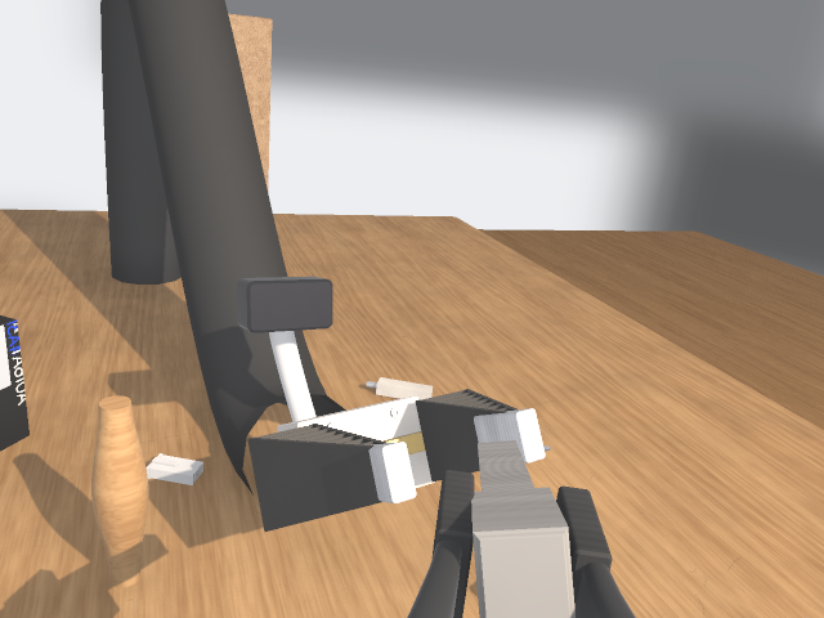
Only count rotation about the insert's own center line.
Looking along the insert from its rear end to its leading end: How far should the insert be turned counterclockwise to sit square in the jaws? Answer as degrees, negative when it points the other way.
-12
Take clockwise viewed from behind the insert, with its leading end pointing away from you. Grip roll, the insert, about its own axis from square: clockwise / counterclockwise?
counterclockwise
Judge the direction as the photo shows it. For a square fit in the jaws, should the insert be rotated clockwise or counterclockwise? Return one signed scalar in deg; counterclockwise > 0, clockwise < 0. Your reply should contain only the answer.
-12
